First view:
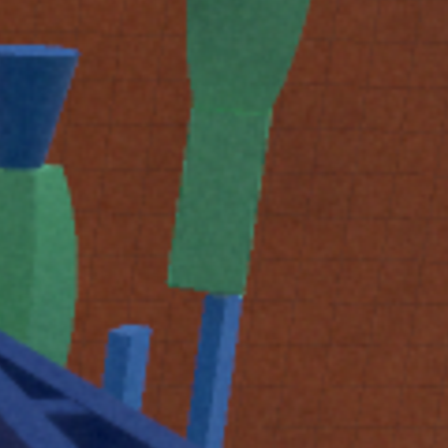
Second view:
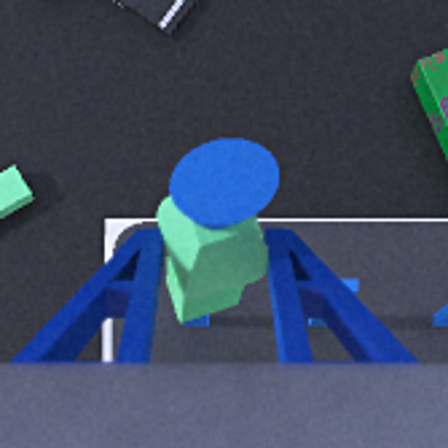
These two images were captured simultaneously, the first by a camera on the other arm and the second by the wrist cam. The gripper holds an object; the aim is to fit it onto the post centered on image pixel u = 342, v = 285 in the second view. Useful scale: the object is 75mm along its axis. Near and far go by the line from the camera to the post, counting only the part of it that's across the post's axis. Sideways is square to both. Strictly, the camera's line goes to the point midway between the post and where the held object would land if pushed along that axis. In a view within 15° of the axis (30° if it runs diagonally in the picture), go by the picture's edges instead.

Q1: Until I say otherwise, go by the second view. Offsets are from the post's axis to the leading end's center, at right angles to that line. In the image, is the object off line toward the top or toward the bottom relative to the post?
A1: Toward the bottom
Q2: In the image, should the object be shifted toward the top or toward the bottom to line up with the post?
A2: Toward the top
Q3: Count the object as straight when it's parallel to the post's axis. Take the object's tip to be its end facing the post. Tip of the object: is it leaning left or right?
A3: Left.
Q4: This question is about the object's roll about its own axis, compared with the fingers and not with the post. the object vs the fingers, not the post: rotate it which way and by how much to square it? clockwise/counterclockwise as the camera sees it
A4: clockwise, 18°
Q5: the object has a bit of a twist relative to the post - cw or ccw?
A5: ccw
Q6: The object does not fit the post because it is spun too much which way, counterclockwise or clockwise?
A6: counterclockwise
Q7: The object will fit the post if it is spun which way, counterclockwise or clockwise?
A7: clockwise
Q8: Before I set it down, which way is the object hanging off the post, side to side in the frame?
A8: Left
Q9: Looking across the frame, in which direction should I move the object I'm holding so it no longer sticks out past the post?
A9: To the right.
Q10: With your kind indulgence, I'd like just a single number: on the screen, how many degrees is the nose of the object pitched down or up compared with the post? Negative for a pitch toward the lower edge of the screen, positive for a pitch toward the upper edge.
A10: -2°
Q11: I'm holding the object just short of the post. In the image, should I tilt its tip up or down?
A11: Up
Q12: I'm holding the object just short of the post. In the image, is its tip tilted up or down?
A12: Down
